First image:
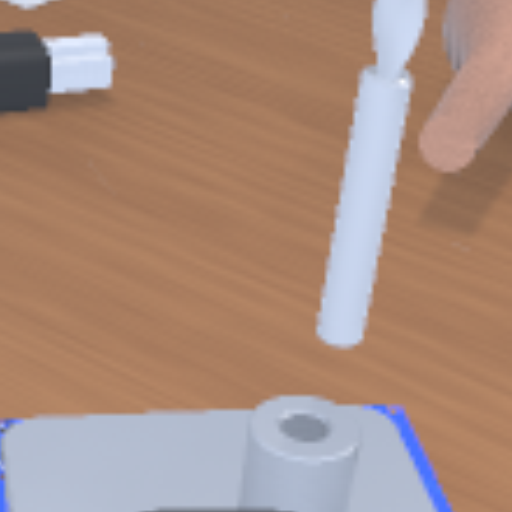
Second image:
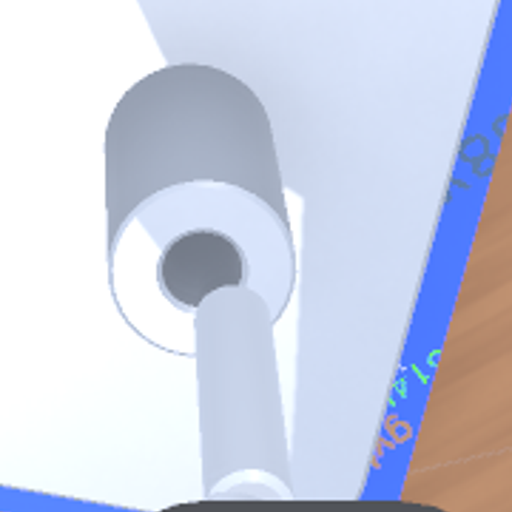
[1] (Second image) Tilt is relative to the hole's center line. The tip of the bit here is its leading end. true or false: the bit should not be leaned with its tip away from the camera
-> true
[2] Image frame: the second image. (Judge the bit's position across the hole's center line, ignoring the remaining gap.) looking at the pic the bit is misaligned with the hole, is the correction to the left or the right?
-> to the left
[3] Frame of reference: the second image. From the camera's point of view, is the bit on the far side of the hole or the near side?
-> The near side
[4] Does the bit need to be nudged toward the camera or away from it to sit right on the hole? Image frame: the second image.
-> Away from it
